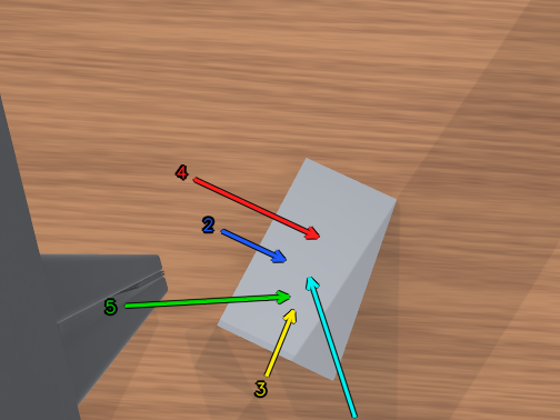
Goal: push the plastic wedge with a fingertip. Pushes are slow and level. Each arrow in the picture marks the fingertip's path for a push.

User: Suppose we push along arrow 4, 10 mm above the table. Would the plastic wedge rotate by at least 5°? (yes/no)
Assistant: yes

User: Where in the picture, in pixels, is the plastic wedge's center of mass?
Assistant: (308, 273)

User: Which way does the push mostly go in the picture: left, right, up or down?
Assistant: right

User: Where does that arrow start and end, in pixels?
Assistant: From (195, 179) to (316, 236)
